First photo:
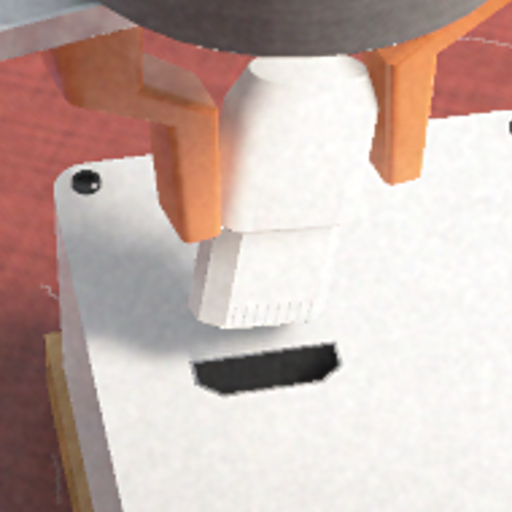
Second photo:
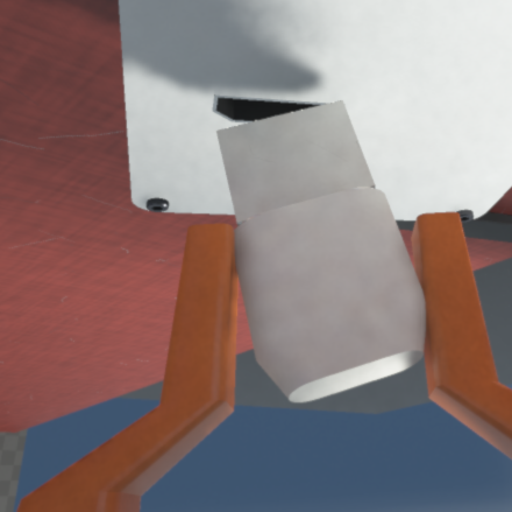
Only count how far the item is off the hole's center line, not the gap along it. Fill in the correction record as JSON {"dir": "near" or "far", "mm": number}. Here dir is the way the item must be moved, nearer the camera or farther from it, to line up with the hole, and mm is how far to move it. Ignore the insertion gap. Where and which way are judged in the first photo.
{"dir": "near", "mm": 6}
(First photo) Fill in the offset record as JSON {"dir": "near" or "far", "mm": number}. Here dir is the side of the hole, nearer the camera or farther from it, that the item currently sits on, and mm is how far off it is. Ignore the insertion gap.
{"dir": "far", "mm": 6}
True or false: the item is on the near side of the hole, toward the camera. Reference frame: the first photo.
False
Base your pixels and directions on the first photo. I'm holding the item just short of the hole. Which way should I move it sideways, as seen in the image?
Right.
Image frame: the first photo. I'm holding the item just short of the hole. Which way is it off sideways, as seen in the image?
Left.
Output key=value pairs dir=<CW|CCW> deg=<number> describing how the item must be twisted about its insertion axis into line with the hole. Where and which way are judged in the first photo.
dir=CW deg=12
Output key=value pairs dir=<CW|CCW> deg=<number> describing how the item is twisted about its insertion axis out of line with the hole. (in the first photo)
dir=CCW deg=12
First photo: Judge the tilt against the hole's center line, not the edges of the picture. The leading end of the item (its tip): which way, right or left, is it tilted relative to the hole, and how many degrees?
Left, 10°
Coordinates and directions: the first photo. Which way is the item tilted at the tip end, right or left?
Left
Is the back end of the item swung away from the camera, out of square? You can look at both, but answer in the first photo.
Yes
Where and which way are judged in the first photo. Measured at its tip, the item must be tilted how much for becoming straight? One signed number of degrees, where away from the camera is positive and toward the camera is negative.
+12°
